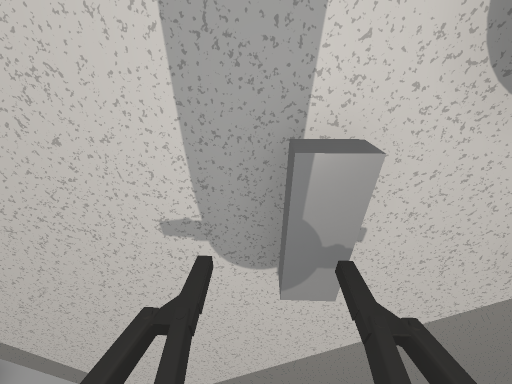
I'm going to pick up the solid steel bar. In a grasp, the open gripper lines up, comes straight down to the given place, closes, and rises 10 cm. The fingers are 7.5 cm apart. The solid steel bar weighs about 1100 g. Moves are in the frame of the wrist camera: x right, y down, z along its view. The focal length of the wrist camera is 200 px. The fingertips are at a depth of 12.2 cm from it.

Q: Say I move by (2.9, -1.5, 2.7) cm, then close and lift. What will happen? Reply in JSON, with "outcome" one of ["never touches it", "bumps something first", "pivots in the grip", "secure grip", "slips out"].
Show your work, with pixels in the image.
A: Open fingertips: (259, 228) and (360, 232)
Their height above the table: 0.6 cm
Way in: clear.
The fingers overlap it by 1.9 cm from their tips.
Width at the pads: 4.4 cm
Once gripped, the pads press on it head-on.
Weight: about 1100 g
Center of mass: (315, 232), 0.5 cm horizontally from the middle of where it's gripped
The pads can hold that.
Answer: {"outcome": "secure grip"}
